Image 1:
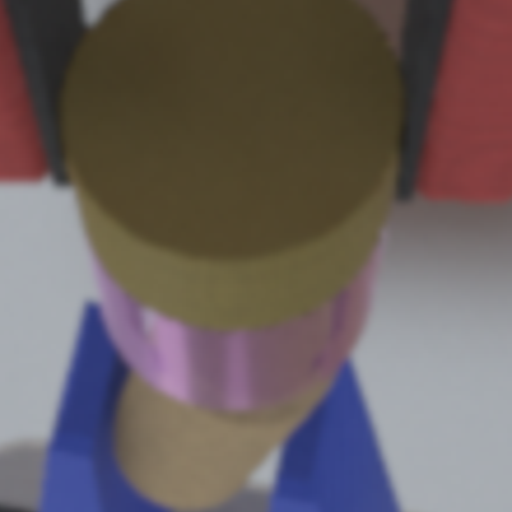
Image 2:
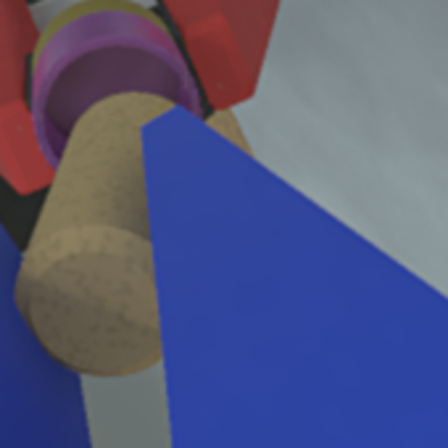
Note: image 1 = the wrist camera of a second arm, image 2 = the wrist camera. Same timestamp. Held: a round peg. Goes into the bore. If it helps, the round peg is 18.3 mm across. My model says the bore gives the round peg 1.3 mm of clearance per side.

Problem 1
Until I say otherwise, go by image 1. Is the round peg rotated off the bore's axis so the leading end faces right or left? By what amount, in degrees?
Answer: 12 degrees right

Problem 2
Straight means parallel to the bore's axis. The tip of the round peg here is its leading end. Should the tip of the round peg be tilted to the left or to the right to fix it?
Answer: The tip should be tilted to the left.

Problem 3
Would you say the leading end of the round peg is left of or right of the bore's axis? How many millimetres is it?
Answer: 2 mm right

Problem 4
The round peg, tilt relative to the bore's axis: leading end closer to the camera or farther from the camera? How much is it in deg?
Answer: 3 degrees closer

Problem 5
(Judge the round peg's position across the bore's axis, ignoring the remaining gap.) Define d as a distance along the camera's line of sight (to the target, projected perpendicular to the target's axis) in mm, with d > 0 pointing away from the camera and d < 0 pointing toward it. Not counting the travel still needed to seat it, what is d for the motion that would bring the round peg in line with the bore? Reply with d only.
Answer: -1

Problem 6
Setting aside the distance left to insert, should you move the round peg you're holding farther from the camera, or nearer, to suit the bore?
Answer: Nearer
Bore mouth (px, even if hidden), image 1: x=236, y=283
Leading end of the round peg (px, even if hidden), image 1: x=255, y=329
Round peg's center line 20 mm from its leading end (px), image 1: x=215, y=390
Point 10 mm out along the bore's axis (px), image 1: x=238, y=328
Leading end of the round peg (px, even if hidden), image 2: x=139, y=151
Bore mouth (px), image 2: x=117, y=117
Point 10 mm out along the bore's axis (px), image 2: x=122, y=138
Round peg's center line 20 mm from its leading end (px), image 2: x=121, y=220
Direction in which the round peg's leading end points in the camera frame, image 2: [0.16, -0.36, 0.92]
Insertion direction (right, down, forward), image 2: [-0.02, -0.24, 0.97]
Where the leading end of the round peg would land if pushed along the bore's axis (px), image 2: x=131, y=123
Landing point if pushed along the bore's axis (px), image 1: x=254, y=268
